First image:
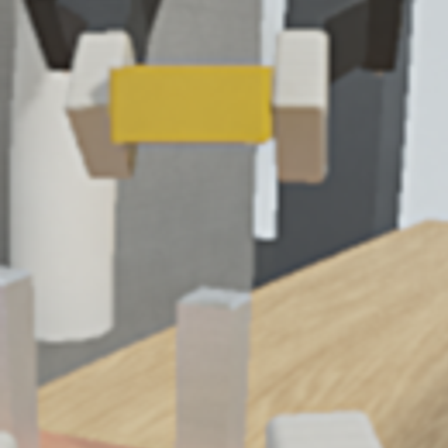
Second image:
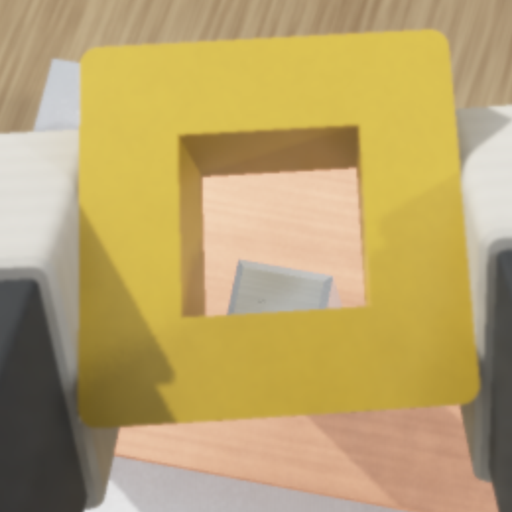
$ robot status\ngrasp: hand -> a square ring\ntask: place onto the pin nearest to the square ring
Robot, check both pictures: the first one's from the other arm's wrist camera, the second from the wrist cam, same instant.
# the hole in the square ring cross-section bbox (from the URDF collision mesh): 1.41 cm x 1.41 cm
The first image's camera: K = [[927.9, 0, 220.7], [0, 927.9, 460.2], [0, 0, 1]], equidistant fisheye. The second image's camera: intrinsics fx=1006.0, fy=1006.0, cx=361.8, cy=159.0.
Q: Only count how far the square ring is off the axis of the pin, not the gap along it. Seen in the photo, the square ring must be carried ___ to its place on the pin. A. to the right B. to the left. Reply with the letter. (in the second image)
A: B
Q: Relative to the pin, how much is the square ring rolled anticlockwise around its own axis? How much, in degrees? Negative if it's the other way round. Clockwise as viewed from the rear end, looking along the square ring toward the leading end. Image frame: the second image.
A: 14
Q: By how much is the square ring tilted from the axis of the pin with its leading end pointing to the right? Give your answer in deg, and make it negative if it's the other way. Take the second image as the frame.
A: -2
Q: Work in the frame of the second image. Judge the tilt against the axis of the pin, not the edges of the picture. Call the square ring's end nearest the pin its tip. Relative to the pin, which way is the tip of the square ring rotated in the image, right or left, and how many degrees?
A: Left, 2 degrees
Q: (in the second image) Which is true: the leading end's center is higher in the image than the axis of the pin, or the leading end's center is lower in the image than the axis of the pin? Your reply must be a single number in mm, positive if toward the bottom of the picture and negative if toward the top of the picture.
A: -2.8
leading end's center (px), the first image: (198, 137)
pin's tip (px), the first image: (215, 295)
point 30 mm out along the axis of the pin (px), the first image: (219, 150)
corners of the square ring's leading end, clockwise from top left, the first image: (108, 144), (140, 133), (278, 134), (268, 144)
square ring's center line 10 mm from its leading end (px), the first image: (198, 87)
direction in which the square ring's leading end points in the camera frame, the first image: [0.00, 0.91, 0.40]
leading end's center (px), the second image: (282, 248)
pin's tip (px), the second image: (275, 314)
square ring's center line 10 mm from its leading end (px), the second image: (276, 228)
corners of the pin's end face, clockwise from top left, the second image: (243, 266), (323, 281), (308, 363), (226, 348)
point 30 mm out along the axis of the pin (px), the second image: (244, 283)
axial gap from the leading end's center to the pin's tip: 32.6 mm
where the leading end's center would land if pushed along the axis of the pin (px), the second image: (306, 291)
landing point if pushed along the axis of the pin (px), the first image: (194, 297)
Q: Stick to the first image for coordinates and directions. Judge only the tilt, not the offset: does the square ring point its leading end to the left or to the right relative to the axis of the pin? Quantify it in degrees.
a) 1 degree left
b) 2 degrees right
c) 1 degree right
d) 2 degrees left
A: b
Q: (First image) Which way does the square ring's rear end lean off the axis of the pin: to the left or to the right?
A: left
